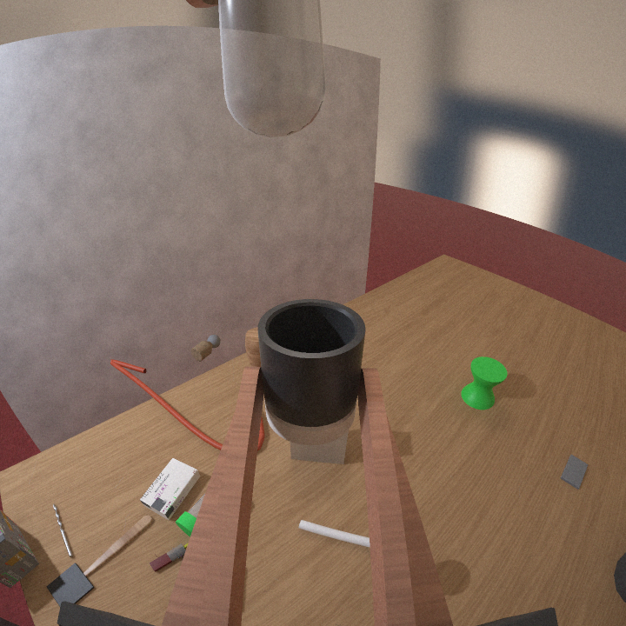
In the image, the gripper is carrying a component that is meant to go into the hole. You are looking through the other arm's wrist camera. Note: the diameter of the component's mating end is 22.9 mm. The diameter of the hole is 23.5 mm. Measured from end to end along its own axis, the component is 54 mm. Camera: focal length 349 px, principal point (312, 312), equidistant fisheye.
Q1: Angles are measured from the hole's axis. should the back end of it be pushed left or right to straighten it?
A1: right
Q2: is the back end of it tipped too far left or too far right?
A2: left
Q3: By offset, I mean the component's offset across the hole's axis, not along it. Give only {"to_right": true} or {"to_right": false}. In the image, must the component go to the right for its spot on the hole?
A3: {"to_right": true}
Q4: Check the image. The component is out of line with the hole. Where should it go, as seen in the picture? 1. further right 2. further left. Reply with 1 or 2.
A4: 1
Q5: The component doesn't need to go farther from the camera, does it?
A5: No, it doesn't.
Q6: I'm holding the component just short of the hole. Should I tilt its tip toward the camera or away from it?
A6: Away from the camera.
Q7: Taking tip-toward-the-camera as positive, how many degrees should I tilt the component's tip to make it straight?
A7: -2 degrees
